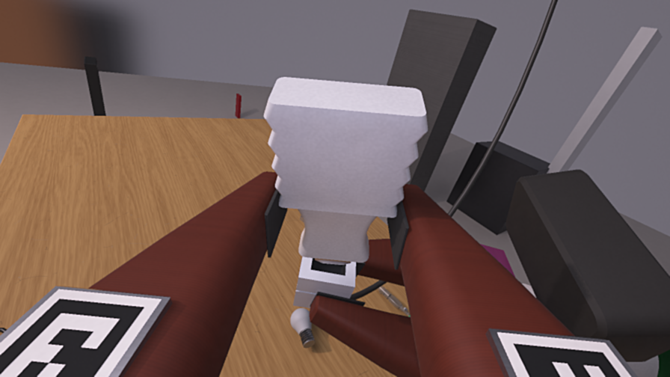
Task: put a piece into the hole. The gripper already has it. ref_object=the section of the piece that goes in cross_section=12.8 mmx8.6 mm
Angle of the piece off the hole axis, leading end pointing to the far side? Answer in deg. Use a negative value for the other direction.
7

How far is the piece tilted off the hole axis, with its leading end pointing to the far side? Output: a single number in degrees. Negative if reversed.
7

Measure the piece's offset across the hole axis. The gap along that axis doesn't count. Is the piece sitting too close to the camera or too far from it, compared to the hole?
Too close

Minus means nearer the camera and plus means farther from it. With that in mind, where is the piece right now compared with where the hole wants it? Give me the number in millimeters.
-6.0 mm

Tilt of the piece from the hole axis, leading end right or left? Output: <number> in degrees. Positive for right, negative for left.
6
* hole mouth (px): (329, 261)
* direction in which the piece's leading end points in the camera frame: [-0.05, 0.67, 0.74]
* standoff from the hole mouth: 12.2 mm
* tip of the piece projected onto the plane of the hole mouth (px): (327, 274)
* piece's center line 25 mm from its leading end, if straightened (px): (347, 214)
